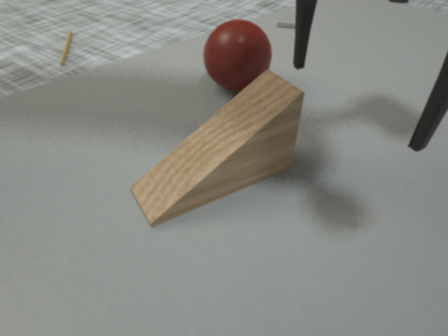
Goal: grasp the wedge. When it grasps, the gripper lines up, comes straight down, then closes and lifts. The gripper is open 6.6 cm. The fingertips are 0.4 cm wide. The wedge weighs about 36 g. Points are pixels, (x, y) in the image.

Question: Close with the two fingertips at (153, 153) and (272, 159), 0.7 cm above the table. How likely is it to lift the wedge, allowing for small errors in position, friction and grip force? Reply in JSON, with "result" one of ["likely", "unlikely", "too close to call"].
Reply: {"result": "unlikely"}
